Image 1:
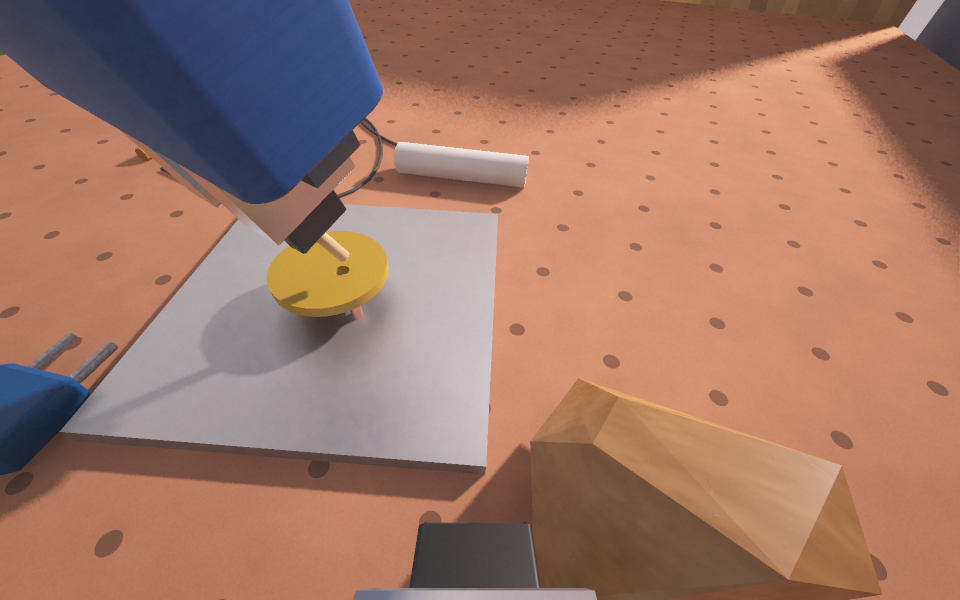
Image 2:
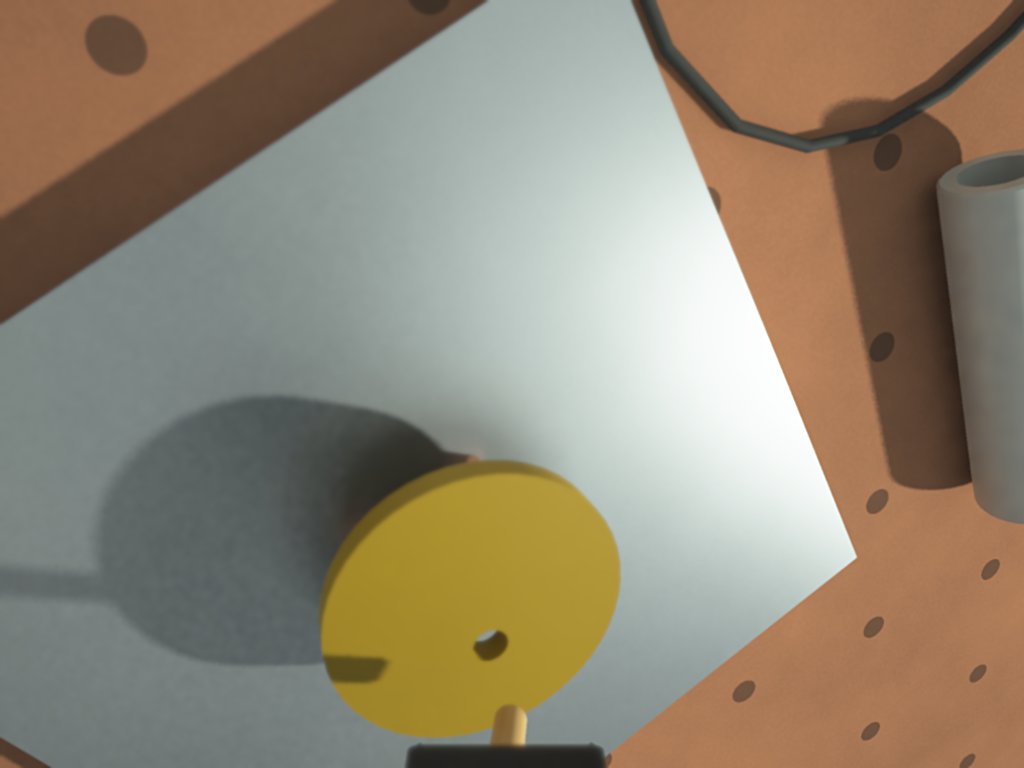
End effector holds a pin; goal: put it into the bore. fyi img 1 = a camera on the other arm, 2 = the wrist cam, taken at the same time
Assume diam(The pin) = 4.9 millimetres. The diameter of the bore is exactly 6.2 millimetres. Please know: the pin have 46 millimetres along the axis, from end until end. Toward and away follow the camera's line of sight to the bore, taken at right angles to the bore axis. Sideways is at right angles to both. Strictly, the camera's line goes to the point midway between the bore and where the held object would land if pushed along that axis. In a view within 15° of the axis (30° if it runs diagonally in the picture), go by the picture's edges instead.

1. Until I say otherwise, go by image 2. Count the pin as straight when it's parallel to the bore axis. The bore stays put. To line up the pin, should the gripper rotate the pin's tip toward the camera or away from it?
Rotate the tip 21.6° toward the camera.
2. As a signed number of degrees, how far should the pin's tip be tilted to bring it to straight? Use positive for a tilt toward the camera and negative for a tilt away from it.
+21.6°
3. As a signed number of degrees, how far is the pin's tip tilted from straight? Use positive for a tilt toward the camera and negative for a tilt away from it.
-21.6°
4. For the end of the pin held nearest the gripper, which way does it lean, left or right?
left
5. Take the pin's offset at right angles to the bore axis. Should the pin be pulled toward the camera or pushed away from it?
pulled
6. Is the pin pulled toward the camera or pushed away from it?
pushed
